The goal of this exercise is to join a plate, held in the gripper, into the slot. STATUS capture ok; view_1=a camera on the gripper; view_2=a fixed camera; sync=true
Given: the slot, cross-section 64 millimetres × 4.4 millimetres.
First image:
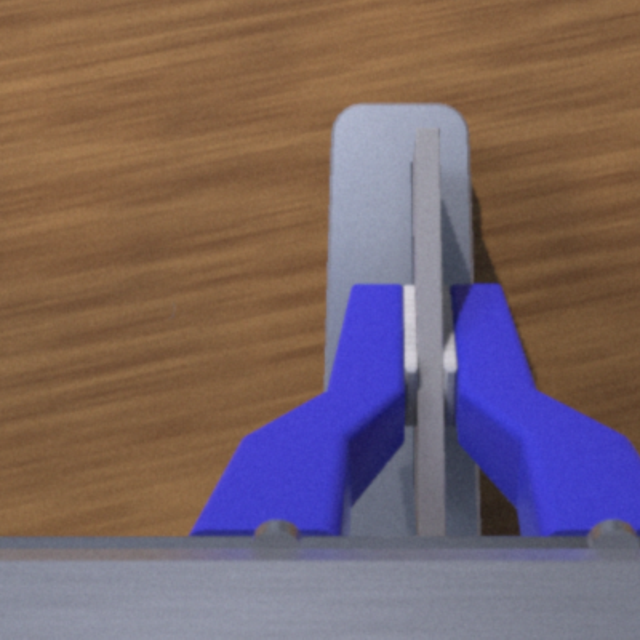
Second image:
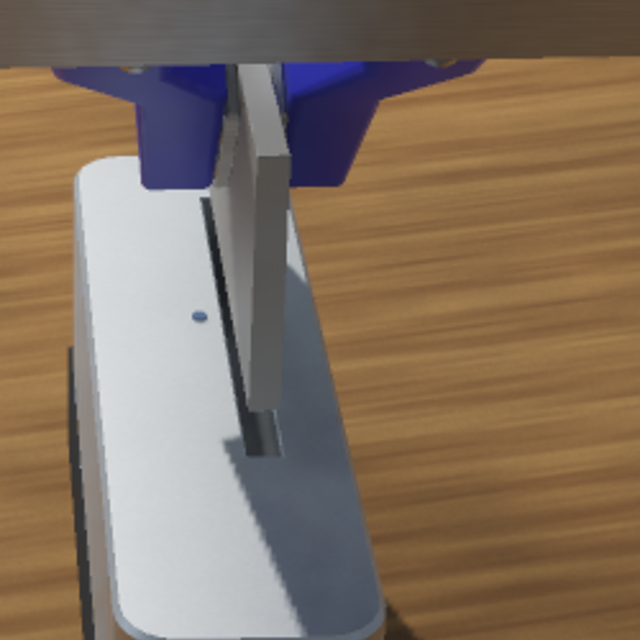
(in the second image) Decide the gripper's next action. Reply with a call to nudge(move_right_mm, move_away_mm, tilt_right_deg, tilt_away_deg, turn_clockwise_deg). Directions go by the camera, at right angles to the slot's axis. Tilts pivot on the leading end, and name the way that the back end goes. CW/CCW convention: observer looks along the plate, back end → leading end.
nudge(0.2, 0.0, 0, 0, 0)
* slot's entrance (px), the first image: (423, 315)
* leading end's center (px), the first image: (423, 317)
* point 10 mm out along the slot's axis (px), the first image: (424, 318)
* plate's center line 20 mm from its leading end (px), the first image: (426, 324)
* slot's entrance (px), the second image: (238, 316)
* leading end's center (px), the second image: (238, 275)
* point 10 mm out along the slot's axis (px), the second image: (240, 252)
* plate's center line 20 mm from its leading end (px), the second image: (243, 143)
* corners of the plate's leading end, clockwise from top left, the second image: (203, 159), (230, 158), (280, 410), (248, 411)
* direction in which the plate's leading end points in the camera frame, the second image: [0.02, 0.90, 0.44]
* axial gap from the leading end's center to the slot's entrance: 6.4 mm
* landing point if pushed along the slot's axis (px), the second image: (237, 316)
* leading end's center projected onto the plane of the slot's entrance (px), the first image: (422, 315)

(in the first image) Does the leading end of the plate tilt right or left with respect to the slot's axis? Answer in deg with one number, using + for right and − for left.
0

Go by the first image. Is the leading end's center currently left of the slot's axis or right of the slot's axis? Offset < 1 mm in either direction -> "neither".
neither
